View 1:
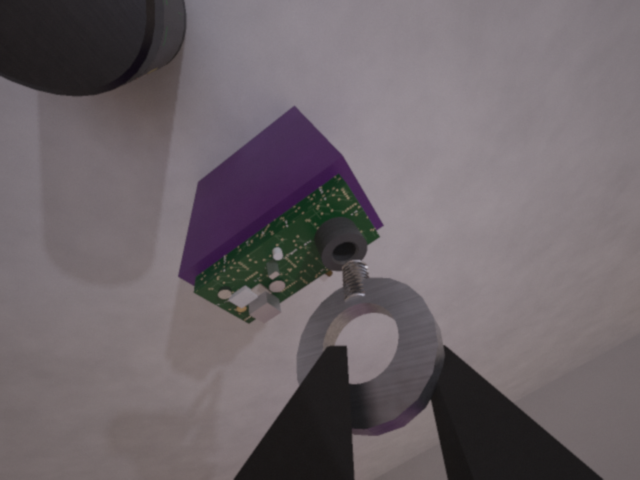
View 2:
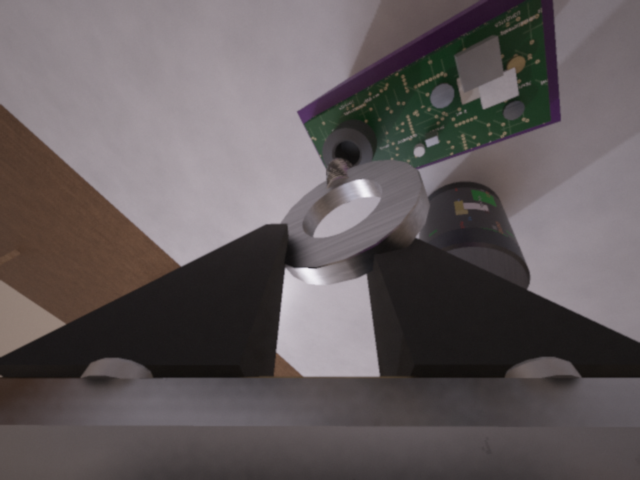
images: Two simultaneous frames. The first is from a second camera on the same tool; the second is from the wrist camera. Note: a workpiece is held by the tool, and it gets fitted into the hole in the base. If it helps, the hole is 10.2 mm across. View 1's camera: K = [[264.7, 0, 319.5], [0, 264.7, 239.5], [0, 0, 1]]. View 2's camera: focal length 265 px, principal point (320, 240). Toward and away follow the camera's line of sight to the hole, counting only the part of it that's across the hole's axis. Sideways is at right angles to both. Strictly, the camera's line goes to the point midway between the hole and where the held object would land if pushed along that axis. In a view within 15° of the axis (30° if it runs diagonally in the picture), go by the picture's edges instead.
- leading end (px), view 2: (339, 170)
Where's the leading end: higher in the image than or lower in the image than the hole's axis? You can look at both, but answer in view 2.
lower
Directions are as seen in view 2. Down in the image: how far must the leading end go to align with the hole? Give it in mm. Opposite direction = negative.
-2
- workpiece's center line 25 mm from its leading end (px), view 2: (343, 205)
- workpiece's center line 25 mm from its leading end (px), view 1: (361, 328)
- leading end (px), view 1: (355, 268)
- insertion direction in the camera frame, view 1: [-0.26, -0.59, 0.77]
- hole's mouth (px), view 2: (346, 155)
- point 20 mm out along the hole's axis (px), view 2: (333, 176)
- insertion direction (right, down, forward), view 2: [0.30, -0.60, 0.74]
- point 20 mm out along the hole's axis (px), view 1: (364, 288)
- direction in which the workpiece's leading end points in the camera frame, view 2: [0.01, -0.61, 0.79]
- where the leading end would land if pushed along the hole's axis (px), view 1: (345, 250)
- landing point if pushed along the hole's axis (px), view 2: (346, 159)
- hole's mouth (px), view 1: (345, 253)
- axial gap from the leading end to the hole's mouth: 11 mm
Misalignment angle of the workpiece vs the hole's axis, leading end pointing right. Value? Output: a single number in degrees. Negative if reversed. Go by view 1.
+16
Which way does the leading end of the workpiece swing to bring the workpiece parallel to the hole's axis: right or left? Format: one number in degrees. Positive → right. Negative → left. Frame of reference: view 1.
-16
